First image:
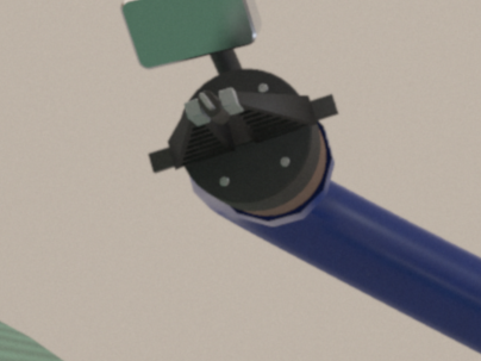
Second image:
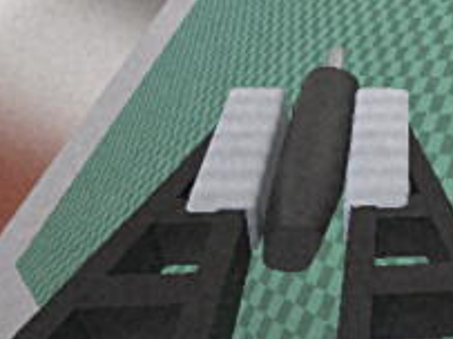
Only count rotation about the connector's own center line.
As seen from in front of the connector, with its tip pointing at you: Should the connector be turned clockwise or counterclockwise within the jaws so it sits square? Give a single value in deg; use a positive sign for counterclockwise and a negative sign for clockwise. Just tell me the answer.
-18
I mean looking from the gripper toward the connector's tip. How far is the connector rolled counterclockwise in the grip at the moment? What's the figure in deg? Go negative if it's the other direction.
-18
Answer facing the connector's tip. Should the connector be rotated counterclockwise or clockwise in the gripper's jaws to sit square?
clockwise
